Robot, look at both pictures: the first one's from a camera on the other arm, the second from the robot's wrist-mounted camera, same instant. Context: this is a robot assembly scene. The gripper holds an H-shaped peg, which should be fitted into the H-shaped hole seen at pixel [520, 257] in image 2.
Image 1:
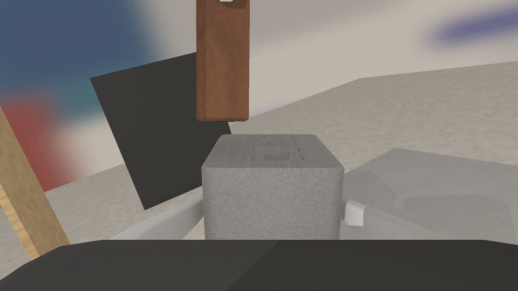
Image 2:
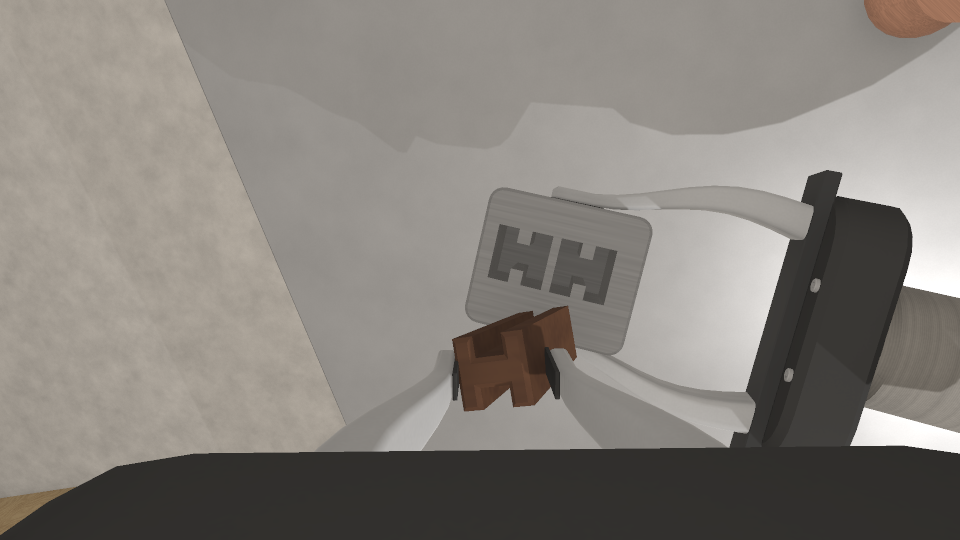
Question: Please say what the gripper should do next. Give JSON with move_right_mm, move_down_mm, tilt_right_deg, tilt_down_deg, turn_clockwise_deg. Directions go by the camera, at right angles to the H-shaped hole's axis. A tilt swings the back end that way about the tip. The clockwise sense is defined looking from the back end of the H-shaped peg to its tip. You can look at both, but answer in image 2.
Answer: {"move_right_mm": -11.4, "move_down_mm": -27.7, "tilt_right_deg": 10, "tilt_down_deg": 3, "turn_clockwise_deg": 24}
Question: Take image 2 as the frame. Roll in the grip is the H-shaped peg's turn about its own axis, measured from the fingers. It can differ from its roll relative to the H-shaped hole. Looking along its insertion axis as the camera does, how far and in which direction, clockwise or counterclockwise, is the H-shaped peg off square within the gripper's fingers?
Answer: It's 9° counterclockwise off square in the fingers.
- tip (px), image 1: (221, 121)
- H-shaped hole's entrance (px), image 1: (273, 140)
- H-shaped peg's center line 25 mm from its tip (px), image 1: (221, 65)
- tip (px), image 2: (547, 334)
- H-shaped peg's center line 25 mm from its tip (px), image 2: (532, 344)
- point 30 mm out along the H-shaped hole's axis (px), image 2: (513, 262)
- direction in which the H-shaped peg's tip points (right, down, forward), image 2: [0.32, -0.03, 0.95]
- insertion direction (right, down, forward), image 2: [0.15, -0.08, 0.99]
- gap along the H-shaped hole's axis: 12.8 mm
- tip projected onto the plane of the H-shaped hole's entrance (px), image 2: (548, 327)
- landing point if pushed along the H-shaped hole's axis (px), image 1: (222, 148)
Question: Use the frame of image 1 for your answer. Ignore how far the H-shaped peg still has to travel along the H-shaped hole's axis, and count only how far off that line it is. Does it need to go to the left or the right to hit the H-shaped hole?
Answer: right
